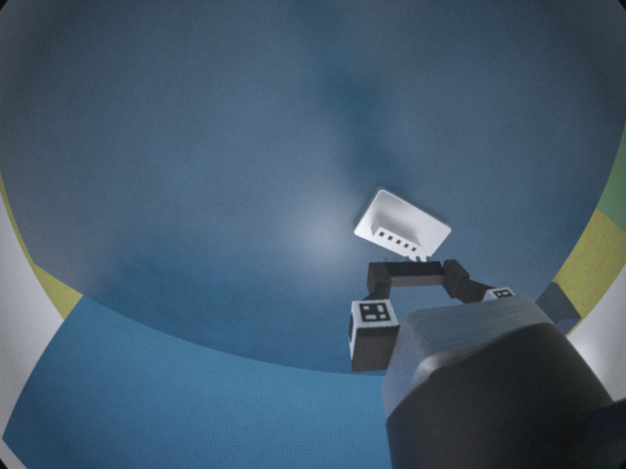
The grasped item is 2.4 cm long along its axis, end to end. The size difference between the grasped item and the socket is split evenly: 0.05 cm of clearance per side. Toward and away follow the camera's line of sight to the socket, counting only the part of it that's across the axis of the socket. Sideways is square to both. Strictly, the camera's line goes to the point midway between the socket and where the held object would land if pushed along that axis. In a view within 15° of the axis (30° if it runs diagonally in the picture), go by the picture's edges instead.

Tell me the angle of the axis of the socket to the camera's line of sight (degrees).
38 degrees
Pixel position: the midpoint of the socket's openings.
[398, 242]
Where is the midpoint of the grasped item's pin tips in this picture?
[406, 257]
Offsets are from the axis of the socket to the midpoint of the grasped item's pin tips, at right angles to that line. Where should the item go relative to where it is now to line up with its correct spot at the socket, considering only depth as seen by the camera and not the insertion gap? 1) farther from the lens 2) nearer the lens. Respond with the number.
1
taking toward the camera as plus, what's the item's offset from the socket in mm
+2 mm
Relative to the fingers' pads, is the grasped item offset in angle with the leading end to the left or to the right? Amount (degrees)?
right, 2 degrees
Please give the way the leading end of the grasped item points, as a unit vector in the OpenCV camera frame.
[0.06, -0.55, 0.83]
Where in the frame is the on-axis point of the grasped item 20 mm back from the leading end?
[414, 277]
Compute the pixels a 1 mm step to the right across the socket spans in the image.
1.3
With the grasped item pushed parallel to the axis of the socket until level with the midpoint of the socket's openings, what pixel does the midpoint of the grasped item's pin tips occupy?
[399, 239]
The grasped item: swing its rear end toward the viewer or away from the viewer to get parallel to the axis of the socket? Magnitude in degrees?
0 degrees
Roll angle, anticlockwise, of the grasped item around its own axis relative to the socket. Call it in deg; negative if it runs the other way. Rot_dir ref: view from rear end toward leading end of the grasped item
26
